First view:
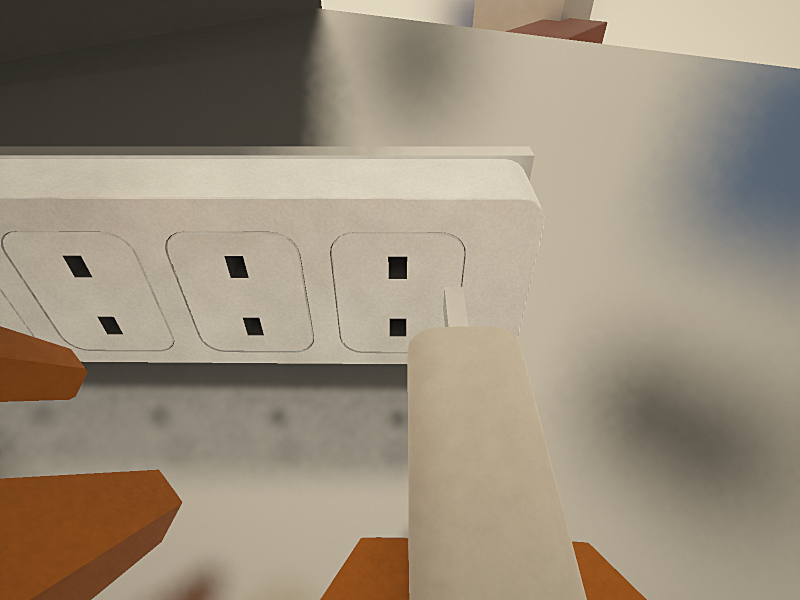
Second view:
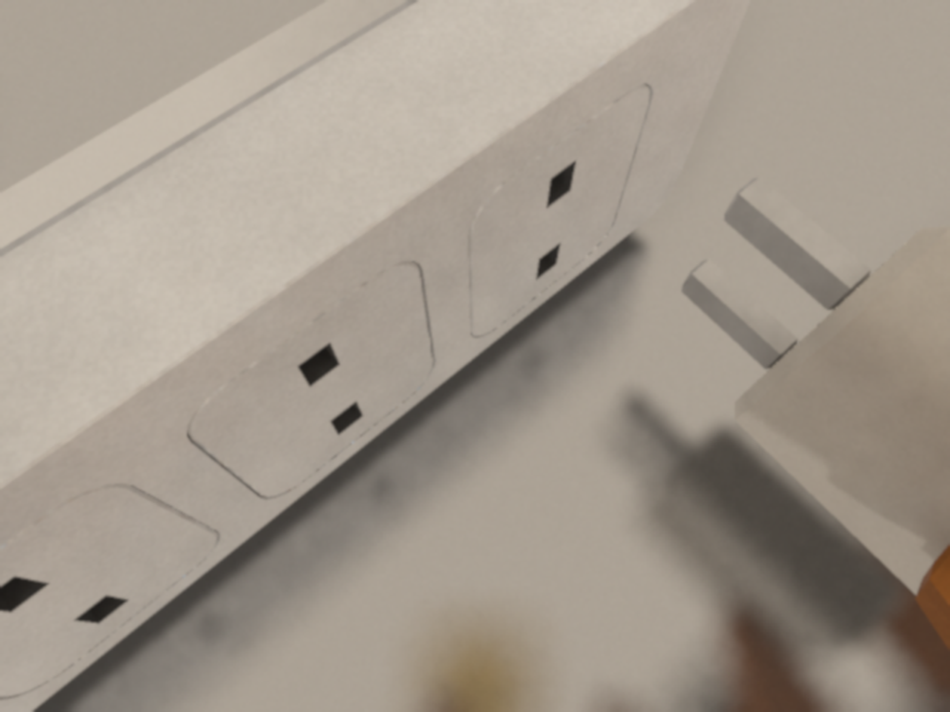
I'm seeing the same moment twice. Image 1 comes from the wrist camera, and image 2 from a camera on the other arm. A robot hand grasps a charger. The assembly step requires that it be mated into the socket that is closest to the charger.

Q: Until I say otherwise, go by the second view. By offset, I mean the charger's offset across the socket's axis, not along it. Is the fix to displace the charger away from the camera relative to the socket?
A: No
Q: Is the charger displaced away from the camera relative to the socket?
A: Yes
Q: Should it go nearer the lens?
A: Yes
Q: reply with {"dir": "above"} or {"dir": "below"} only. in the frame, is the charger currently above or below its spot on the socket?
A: {"dir": "above"}
